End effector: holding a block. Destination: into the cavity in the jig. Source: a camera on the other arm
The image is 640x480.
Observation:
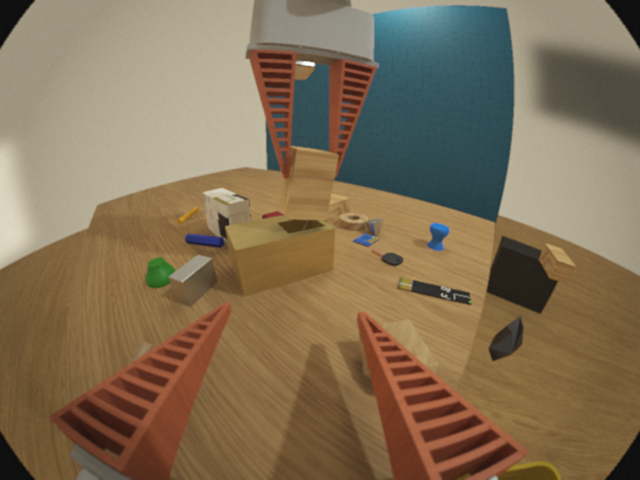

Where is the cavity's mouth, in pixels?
(300, 224)
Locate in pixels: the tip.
(302, 214)
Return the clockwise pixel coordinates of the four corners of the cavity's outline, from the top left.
(277, 222), (311, 216), (325, 225), (288, 233)
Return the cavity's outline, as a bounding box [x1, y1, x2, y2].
[277, 216, 325, 233]
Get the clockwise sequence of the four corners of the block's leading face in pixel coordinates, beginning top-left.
(281, 208), (315, 210), (325, 220), (287, 219)
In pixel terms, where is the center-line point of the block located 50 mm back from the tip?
(310, 163)
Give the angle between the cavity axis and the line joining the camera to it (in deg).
68°
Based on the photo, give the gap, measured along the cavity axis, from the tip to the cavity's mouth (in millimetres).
11.0 mm
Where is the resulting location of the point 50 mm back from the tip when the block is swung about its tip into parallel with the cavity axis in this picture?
(302, 163)
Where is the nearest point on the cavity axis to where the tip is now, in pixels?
(300, 213)
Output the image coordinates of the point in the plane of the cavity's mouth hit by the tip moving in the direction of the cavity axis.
(302, 224)
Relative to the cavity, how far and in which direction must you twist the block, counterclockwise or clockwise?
Twist it 9° counterclockwise.
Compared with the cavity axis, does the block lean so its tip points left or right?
Left
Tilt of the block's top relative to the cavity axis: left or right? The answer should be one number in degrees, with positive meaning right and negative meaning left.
9
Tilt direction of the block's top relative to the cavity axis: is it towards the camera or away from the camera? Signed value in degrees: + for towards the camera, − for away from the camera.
0
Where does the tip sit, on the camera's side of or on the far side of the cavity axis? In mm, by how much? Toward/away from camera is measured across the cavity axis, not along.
Hard to tell from this view: probably between 10.0 mm to the camera's side and 1.0 mm to the far side. A closer look or another angle would help.
